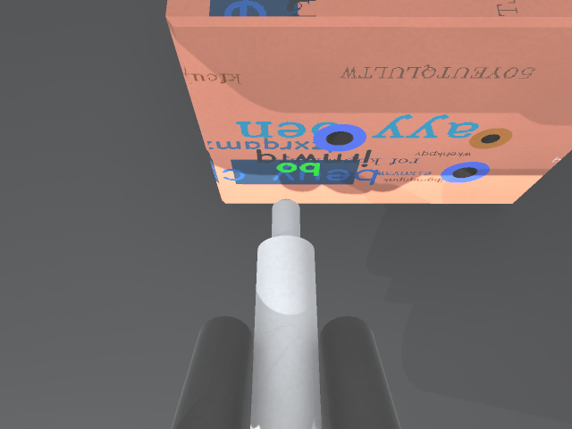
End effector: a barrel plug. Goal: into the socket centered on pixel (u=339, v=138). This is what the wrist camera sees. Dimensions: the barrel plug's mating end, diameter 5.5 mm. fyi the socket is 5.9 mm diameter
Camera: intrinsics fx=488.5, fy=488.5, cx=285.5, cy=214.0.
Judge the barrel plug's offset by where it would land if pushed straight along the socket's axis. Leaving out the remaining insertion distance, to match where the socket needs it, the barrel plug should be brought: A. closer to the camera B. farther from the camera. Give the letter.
B

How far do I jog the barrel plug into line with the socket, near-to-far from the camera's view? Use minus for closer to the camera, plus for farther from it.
+1 mm

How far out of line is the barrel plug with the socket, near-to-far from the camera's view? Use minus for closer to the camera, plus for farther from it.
-1 mm

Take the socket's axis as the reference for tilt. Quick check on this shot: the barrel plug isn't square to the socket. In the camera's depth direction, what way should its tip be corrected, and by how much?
Toward the camera, 15°

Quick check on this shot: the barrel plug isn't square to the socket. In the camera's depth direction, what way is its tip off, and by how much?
Away from the camera, 15°

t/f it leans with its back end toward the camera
true

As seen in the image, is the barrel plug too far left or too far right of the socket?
Too far left
